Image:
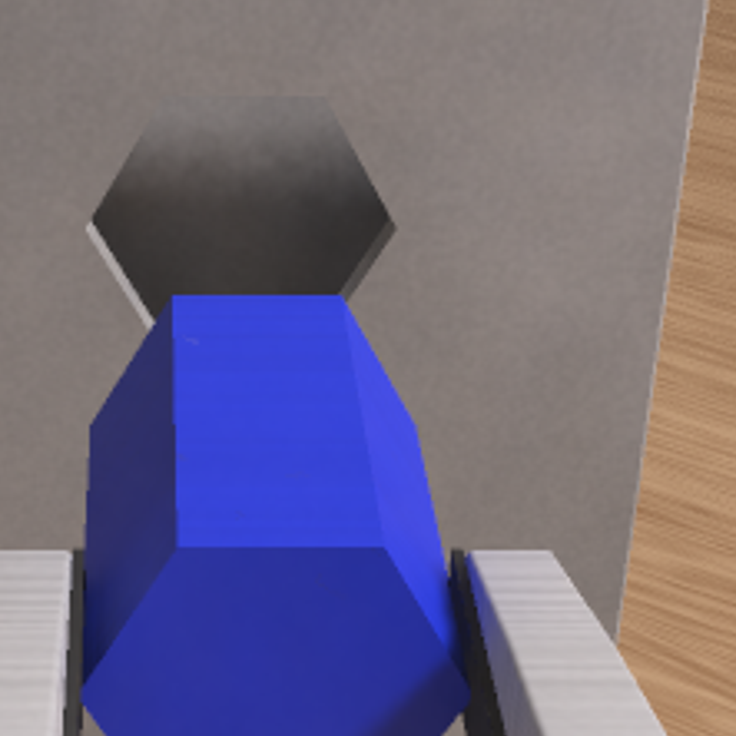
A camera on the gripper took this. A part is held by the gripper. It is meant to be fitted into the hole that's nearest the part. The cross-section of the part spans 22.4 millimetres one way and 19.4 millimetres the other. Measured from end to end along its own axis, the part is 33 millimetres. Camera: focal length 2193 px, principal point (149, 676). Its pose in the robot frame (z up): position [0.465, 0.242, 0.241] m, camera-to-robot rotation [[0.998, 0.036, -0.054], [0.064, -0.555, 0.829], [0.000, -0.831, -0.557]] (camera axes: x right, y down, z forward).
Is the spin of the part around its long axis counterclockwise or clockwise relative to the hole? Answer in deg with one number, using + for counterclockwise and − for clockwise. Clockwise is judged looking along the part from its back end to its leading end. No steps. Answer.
0
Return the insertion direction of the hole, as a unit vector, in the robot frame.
[-0.06, 1.00, 0.00]
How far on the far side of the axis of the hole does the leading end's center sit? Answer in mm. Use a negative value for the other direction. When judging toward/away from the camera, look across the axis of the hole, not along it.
-1
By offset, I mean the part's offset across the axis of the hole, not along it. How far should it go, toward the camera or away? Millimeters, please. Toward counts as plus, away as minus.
-1 mm
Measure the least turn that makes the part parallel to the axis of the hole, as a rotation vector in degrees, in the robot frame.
[0, 0, 0]
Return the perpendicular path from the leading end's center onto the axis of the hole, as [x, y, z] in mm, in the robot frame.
[0.5, 0.0, -1.1]
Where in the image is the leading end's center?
(252, 425)
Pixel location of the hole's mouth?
(241, 228)
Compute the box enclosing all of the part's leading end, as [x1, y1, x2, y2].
[100, 294, 406, 546]
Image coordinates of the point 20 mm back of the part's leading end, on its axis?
(265, 575)
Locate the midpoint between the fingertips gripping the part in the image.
(266, 589)
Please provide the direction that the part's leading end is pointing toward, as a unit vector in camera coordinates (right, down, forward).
[0.00, -0.56, 0.83]
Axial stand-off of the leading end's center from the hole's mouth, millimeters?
38 mm
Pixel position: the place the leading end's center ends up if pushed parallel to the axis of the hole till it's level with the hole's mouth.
(235, 216)
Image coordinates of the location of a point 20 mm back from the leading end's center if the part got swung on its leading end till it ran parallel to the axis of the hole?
(265, 575)
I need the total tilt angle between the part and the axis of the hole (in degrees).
0
